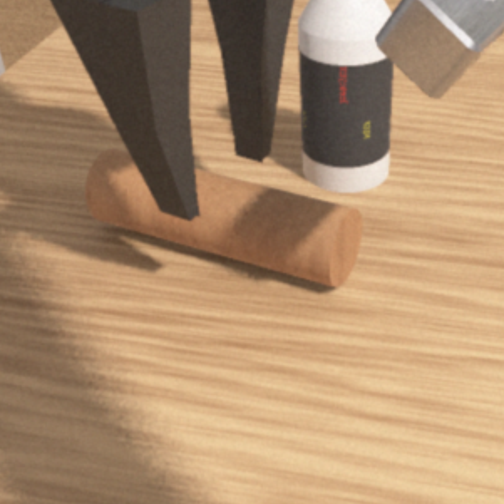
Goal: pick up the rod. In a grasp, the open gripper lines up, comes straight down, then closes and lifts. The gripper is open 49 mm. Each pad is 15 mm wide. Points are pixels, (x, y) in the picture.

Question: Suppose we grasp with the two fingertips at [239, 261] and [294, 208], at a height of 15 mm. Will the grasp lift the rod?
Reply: Yes
